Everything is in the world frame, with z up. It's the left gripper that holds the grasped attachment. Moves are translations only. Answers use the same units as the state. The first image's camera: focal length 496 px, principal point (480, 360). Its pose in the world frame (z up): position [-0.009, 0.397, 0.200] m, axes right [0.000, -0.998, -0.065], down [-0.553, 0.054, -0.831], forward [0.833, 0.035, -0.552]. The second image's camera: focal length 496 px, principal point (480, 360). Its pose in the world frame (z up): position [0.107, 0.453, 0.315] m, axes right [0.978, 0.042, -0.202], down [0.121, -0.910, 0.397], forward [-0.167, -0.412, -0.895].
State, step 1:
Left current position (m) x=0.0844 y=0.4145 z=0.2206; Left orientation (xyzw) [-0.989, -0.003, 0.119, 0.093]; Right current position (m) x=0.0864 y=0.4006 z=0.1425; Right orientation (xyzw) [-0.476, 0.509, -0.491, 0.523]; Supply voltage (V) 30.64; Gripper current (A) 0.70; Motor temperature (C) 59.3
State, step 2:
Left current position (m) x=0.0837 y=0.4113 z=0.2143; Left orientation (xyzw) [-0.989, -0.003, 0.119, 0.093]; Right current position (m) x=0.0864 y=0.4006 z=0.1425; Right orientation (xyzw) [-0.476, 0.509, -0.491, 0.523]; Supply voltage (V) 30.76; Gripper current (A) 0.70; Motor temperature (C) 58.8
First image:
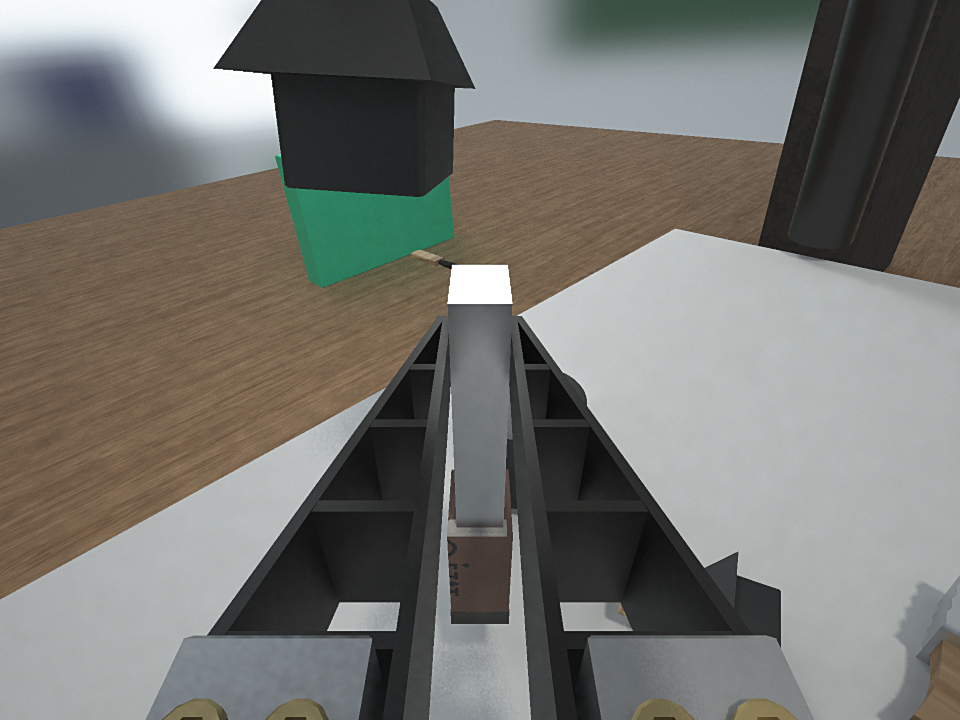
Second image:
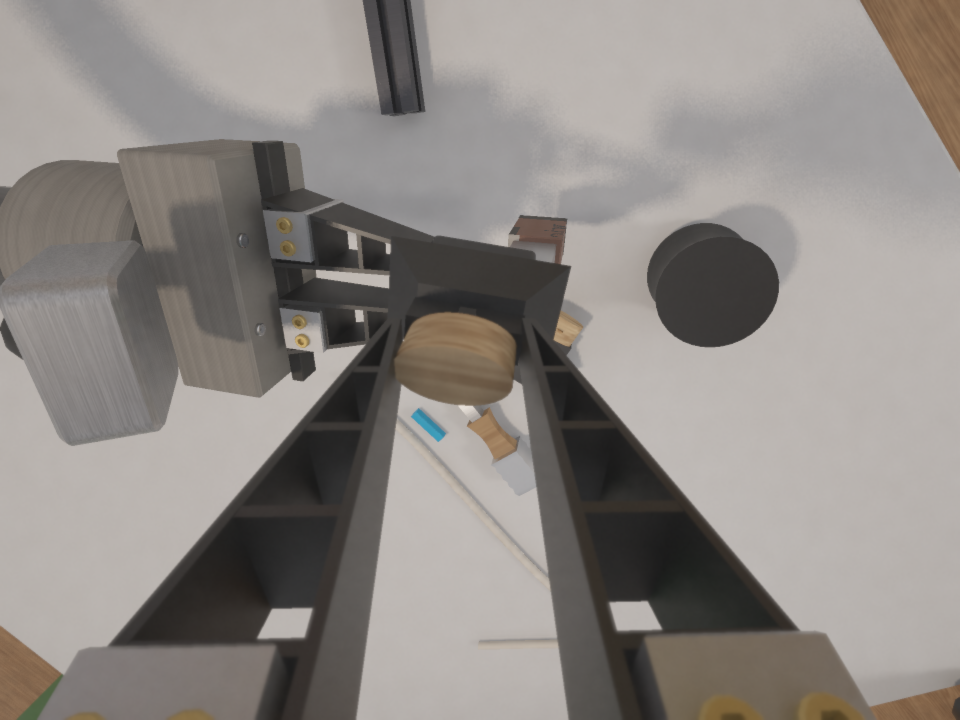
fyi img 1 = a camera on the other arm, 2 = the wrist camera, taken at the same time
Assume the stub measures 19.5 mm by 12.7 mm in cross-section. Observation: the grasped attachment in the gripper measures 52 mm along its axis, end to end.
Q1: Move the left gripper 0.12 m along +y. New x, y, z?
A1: x=0.0837 y=0.5313 z=0.2143
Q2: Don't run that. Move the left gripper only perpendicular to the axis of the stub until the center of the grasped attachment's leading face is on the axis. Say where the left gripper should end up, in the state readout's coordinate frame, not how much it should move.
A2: x=0.0910 y=0.3938 z=0.2131
